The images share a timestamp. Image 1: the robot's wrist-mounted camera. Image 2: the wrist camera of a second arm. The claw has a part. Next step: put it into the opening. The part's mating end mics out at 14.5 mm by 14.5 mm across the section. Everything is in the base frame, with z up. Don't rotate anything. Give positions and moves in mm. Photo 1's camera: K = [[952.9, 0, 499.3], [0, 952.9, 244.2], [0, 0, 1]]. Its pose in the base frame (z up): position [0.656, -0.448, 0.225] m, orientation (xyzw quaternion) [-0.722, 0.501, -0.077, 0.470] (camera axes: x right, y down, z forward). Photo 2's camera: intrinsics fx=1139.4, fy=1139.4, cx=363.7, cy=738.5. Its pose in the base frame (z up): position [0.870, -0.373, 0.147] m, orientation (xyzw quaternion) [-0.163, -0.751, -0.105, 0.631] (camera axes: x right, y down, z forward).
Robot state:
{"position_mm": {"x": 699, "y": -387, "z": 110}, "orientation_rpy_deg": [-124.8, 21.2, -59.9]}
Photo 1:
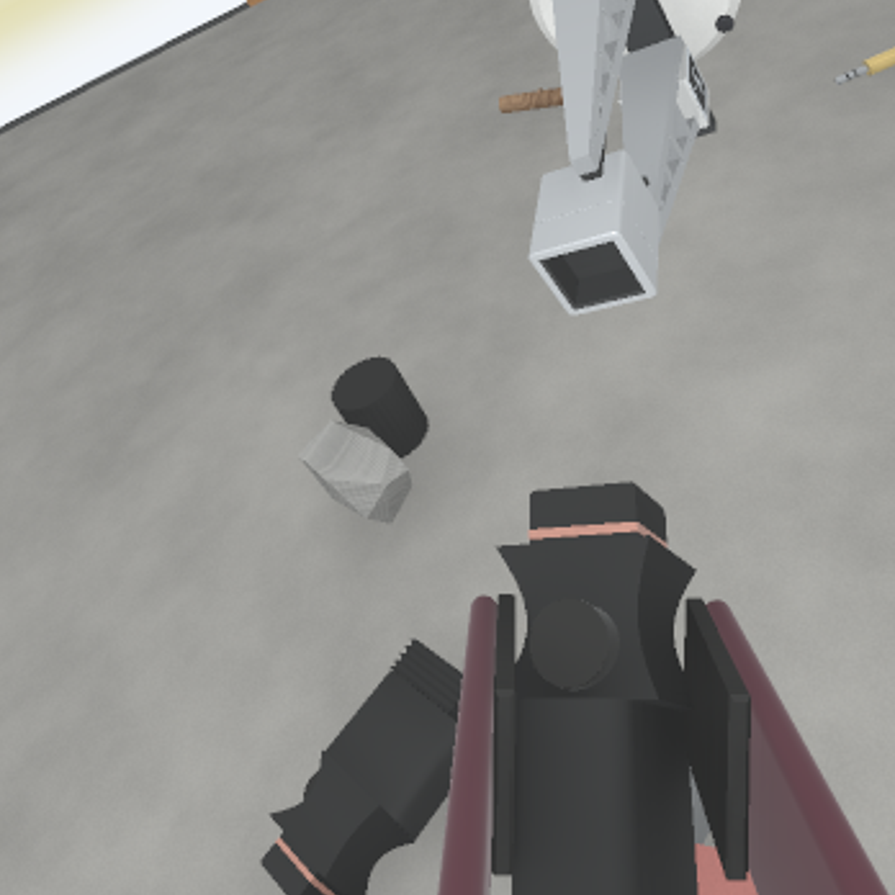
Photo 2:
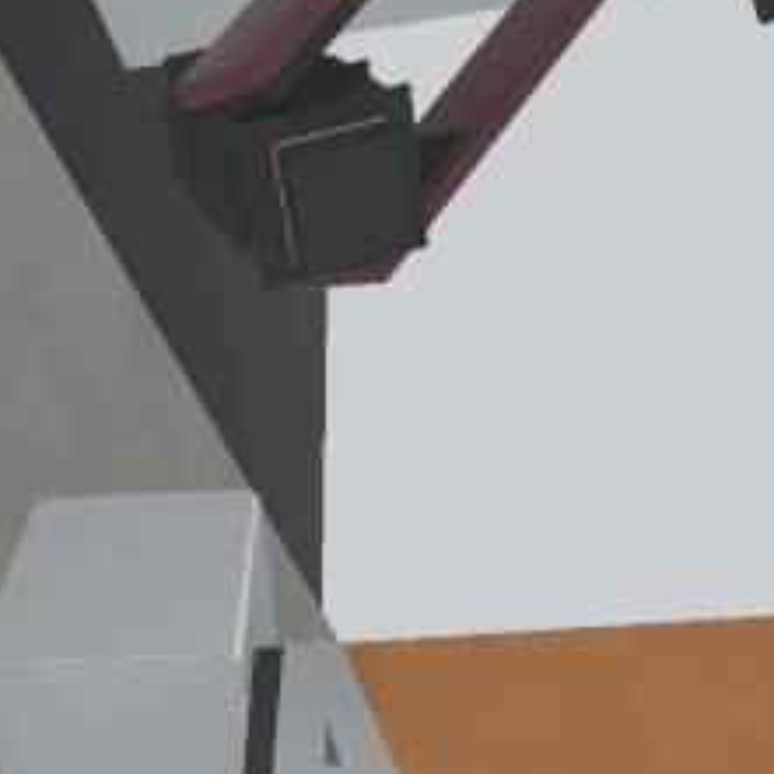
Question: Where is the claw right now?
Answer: {"x": 699, "y": -387, "z": 110}
